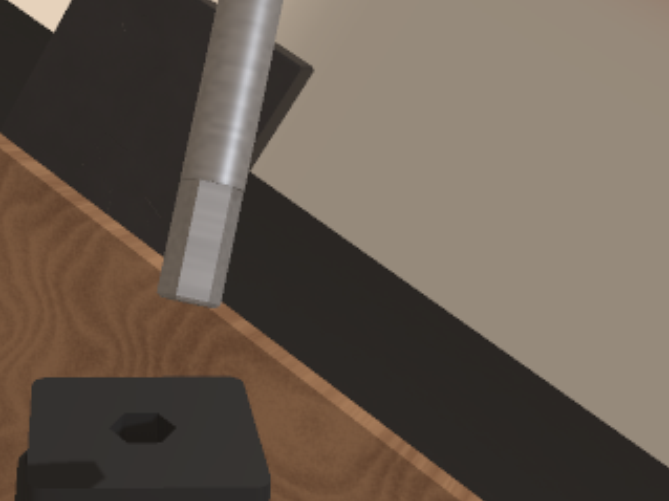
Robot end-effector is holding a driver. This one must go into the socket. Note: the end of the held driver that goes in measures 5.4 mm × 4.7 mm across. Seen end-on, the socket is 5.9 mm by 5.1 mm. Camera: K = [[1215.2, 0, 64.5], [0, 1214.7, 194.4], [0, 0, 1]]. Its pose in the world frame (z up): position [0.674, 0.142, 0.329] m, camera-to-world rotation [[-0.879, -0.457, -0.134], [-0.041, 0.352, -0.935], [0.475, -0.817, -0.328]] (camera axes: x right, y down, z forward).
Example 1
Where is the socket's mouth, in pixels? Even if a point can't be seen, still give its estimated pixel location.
(142, 427)

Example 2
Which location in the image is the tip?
(187, 302)

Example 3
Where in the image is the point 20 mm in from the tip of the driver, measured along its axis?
(235, 70)

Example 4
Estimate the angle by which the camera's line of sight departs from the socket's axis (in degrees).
60°

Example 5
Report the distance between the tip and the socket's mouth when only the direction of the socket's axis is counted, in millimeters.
12.5 mm

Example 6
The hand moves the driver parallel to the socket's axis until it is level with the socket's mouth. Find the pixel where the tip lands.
(184, 435)

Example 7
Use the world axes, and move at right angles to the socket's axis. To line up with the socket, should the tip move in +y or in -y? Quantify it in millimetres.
-y, 1.3 mm

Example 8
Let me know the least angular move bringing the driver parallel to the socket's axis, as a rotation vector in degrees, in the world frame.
[-21, 12, 12]

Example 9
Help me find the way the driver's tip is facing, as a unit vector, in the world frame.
[-0.24, 0.44, -0.86]

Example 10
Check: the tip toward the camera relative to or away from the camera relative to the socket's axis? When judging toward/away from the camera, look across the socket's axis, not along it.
toward

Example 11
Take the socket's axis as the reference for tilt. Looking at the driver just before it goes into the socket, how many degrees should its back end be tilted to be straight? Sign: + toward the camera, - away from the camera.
+25°

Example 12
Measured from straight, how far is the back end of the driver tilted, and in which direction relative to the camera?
25°, away from the camera

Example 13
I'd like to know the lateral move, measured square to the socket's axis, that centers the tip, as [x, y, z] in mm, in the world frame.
[3.1, -1.3, -1.8]
